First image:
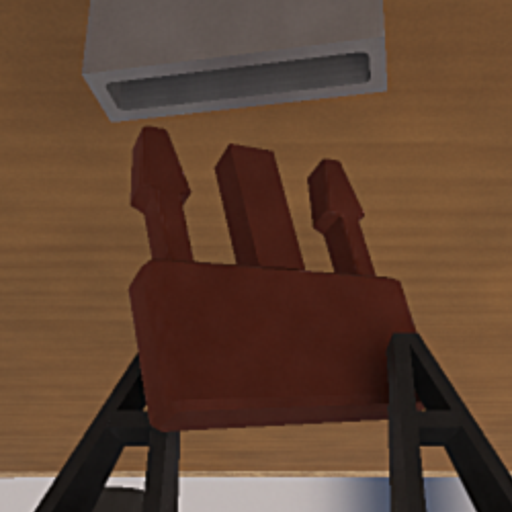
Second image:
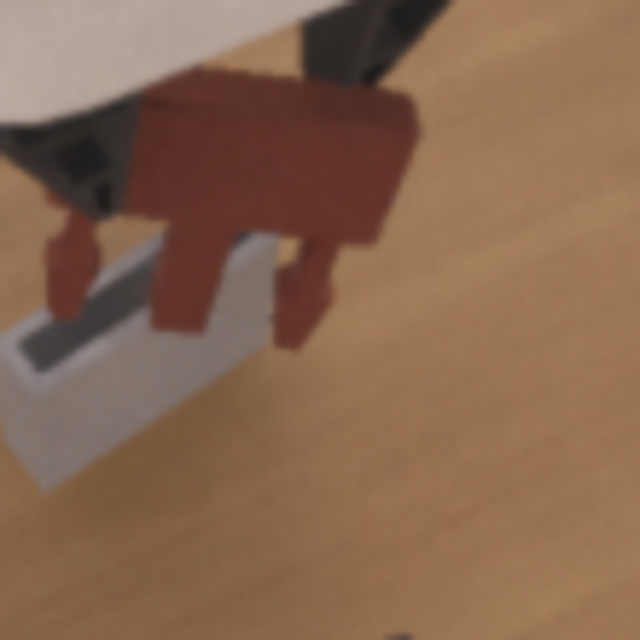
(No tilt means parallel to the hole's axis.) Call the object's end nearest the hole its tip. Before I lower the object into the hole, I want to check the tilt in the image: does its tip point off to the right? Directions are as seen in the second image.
No

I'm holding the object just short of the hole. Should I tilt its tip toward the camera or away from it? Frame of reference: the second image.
Away from the camera.

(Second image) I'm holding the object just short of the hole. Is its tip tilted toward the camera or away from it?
Toward the camera.

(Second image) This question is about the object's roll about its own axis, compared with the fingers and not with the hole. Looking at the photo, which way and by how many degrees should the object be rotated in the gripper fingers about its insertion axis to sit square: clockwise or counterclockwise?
counterclockwise, 29°

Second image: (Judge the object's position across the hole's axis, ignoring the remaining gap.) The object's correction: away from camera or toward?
Away from the camera.

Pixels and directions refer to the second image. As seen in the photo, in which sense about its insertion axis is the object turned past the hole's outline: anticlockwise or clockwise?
clockwise

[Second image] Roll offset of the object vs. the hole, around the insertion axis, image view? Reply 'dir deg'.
cw 39

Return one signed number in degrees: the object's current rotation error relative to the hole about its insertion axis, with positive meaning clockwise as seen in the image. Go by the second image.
39

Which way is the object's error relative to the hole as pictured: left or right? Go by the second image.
Right

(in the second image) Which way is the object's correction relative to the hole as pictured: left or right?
Left

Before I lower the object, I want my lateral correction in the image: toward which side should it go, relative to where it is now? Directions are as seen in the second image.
The left.
